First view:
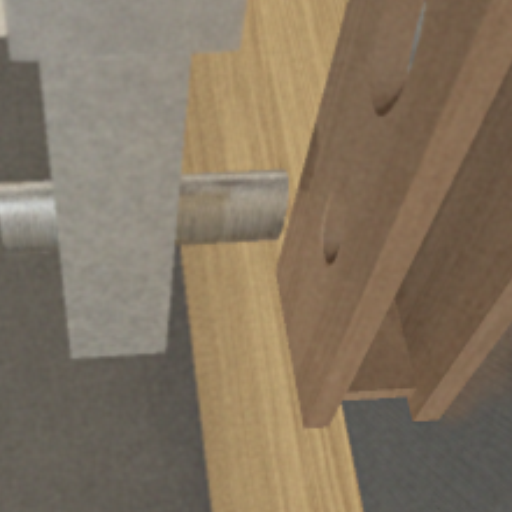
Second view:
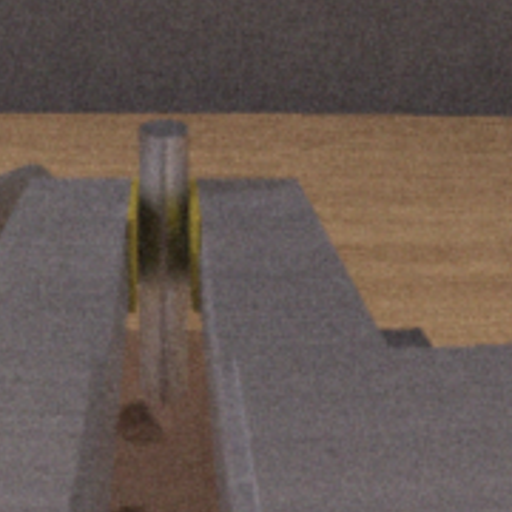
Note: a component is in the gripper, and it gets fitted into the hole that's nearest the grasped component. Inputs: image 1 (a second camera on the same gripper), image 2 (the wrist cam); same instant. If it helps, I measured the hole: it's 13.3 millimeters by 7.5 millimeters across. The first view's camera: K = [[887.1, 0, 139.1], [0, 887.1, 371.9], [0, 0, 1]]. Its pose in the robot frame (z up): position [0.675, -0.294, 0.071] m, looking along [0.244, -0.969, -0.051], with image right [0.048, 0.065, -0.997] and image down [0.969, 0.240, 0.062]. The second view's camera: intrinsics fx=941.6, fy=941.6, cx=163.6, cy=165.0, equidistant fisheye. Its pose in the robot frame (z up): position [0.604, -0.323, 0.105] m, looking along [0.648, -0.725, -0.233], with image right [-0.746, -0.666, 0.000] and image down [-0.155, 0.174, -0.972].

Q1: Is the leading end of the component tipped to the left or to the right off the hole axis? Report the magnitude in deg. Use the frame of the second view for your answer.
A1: 0°
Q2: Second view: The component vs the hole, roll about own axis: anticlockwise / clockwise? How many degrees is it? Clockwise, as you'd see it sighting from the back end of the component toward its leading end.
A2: 0°
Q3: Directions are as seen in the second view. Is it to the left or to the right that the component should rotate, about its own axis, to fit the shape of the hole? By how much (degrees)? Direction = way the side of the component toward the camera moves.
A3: 0°
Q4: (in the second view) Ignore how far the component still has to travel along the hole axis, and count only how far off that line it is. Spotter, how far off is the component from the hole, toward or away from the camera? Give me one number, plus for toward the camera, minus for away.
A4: +1.2 mm
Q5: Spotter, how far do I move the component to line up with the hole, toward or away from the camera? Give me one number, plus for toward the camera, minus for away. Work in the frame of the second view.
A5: -1.2 mm
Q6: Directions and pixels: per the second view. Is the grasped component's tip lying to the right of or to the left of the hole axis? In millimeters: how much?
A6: 3.1 mm right
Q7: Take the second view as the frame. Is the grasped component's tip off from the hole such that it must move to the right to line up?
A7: No
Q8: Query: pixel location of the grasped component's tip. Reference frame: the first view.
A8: (279, 205)
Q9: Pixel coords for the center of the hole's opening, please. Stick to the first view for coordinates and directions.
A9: (331, 227)
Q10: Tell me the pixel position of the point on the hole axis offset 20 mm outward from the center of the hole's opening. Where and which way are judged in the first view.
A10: (180, 235)
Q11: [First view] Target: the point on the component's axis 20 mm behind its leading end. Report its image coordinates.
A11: (128, 213)
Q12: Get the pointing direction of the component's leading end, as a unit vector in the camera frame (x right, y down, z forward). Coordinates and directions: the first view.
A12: [1.00, -0.06, 0.05]
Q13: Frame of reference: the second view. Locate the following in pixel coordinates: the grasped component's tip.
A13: (164, 383)
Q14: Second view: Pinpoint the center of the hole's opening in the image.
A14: (142, 420)
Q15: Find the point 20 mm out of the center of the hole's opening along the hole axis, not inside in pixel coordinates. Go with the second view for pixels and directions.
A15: (141, 292)
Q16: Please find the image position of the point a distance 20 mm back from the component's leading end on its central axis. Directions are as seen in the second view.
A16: (164, 248)
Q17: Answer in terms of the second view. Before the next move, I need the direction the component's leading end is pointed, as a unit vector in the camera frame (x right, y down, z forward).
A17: [0.00, 0.97, 0.23]
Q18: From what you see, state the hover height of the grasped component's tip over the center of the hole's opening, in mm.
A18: 6.6
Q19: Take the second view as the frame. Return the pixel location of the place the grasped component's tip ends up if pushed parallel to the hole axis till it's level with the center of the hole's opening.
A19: (164, 424)
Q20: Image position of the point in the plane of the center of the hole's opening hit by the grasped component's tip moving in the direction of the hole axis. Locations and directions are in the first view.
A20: (329, 203)
